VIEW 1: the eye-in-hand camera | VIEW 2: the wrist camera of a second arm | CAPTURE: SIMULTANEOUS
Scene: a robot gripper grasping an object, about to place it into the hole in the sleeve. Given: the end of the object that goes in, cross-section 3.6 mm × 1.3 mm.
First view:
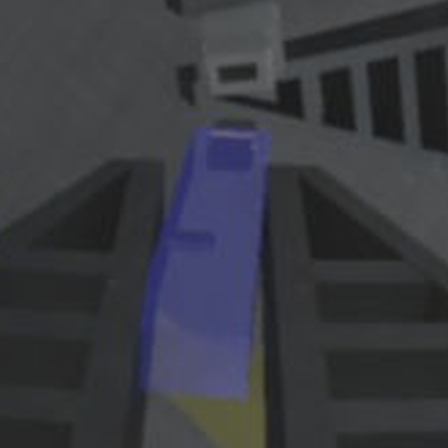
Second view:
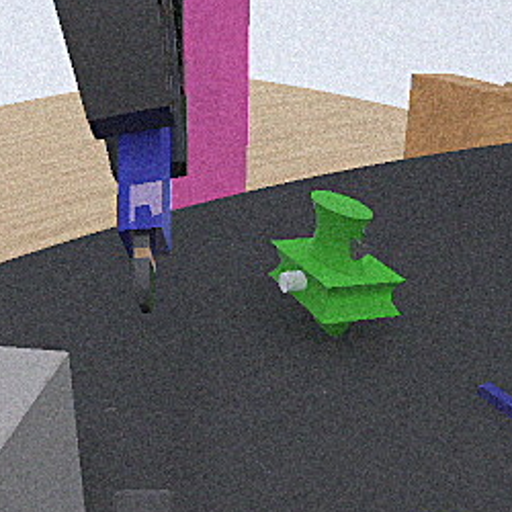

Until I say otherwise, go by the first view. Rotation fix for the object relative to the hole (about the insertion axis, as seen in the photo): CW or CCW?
CCW

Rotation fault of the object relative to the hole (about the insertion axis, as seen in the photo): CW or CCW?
CW
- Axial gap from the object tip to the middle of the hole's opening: 15.9 mm
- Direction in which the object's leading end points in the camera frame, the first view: [0.12, -0.22, 0.97]

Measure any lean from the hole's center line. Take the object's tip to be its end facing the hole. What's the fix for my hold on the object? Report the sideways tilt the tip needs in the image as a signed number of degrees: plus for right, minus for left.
-3°

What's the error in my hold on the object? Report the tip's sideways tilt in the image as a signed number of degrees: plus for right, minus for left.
3°
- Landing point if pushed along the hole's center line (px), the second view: (144, 491)

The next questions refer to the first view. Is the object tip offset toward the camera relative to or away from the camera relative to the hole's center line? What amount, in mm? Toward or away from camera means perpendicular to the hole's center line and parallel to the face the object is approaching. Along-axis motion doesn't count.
0.1 mm toward
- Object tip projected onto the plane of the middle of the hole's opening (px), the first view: (238, 72)
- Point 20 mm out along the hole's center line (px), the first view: (235, 141)
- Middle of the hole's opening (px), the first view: (238, 73)
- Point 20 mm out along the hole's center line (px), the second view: (143, 265)
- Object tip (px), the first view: (236, 123)
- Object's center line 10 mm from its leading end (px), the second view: (144, 207)
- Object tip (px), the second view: (144, 308)
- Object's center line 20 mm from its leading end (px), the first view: (217, 221)
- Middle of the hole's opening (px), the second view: (143, 491)

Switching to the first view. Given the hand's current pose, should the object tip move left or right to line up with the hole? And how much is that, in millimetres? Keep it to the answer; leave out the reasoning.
0.0 mm
